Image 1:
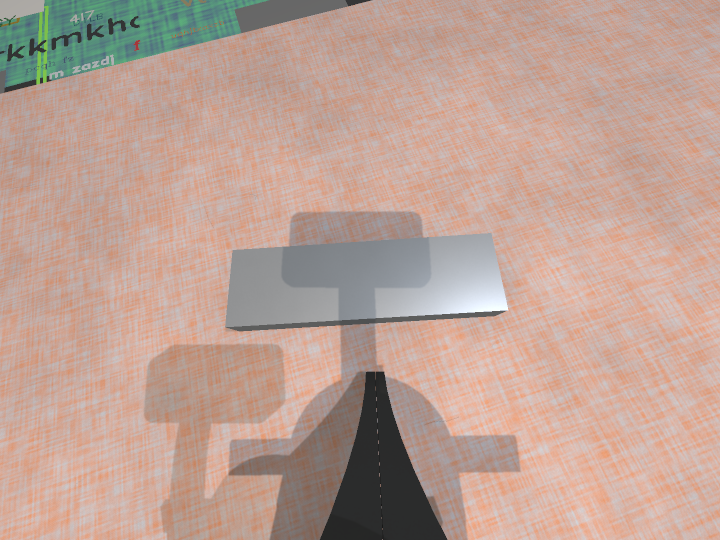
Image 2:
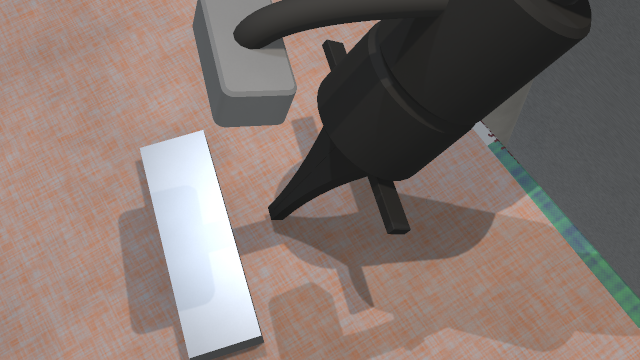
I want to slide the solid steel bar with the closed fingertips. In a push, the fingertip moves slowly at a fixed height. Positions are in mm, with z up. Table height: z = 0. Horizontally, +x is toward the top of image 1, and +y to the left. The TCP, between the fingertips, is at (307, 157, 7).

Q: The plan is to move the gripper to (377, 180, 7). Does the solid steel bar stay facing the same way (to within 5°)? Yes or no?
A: No

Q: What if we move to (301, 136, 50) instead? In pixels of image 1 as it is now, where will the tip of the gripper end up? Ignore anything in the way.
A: (435, 397)
